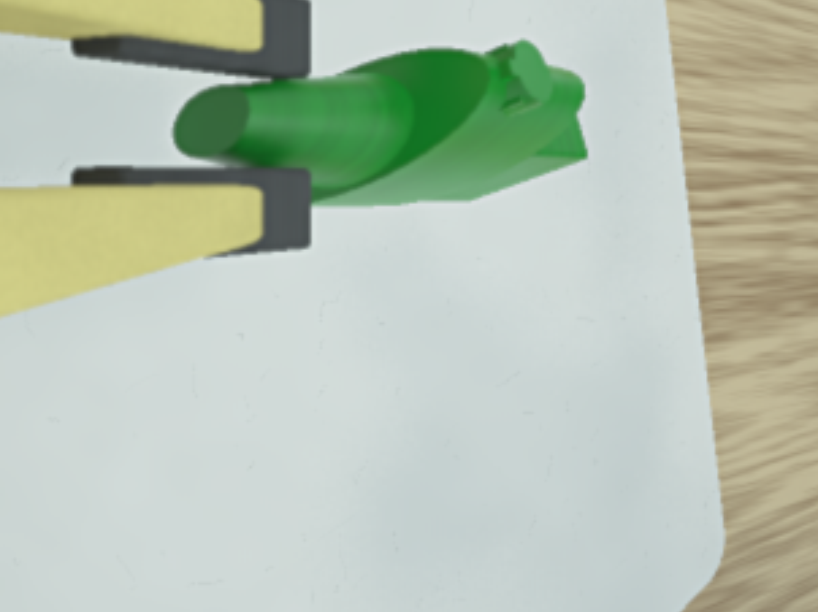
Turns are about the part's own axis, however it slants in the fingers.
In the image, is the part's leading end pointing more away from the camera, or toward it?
away
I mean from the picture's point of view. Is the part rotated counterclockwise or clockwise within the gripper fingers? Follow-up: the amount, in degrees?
counterclockwise, 18°
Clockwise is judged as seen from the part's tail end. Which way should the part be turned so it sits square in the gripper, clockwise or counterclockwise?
clockwise
